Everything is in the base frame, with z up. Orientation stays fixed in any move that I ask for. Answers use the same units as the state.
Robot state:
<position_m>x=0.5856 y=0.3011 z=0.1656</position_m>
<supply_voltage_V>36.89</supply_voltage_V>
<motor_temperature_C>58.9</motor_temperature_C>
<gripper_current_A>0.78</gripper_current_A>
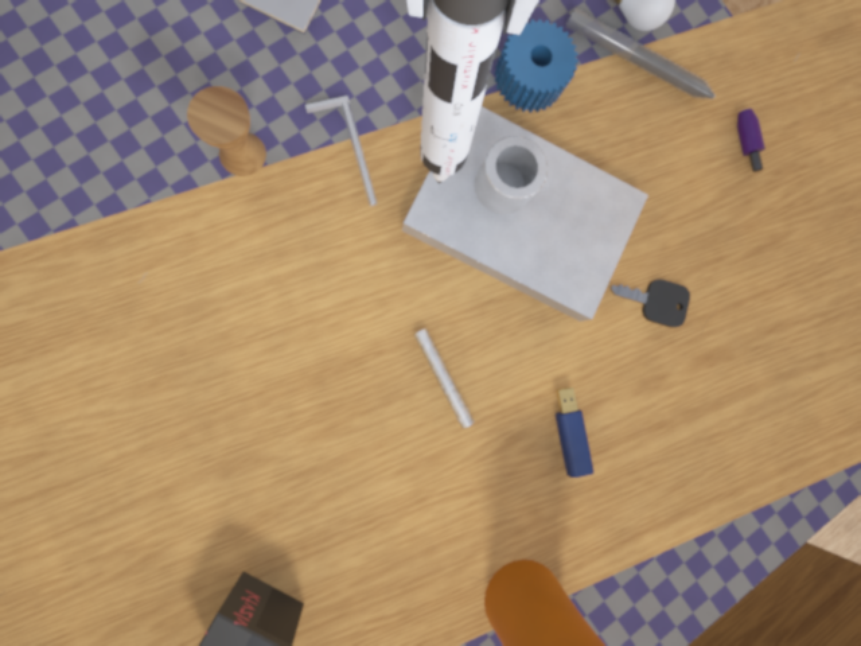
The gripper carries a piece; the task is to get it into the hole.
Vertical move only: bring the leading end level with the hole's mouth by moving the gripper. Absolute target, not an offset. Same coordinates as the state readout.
x=0.5856 y=0.3011 z=0.1497
